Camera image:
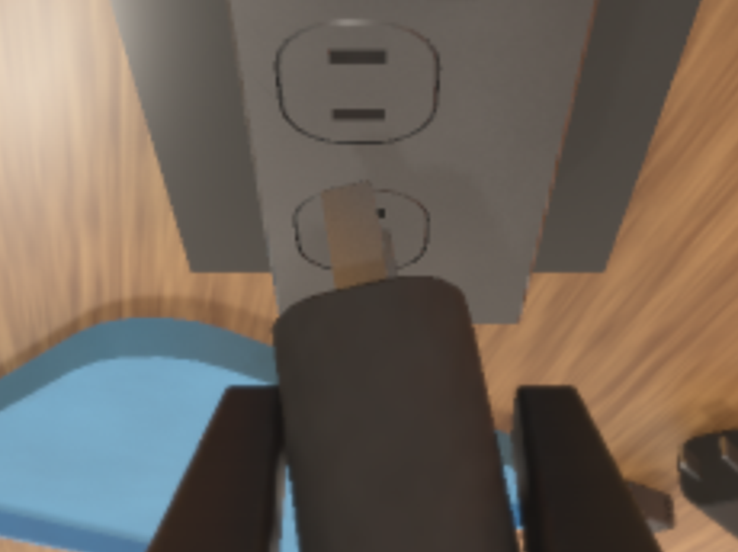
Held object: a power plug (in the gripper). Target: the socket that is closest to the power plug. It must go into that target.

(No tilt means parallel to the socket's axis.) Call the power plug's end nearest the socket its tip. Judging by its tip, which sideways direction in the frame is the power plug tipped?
Left
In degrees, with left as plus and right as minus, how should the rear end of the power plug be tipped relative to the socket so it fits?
+9°
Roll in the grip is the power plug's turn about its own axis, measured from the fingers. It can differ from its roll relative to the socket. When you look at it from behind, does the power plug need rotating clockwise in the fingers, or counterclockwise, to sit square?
clockwise
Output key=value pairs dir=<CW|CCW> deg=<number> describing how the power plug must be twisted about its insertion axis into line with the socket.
dir=CW deg=11
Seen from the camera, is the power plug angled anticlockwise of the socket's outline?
Yes
